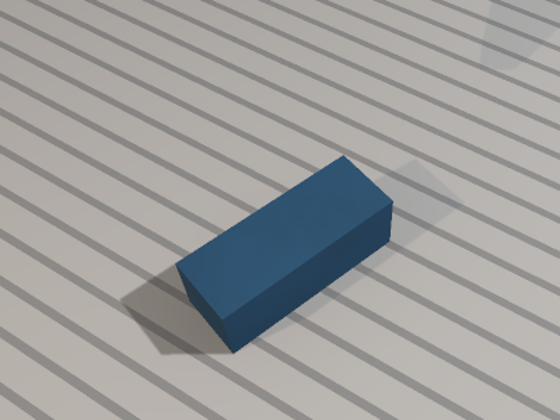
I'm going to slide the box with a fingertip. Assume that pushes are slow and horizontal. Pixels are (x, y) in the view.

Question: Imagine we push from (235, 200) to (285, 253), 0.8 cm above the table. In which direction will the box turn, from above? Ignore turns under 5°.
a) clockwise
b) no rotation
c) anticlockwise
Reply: b
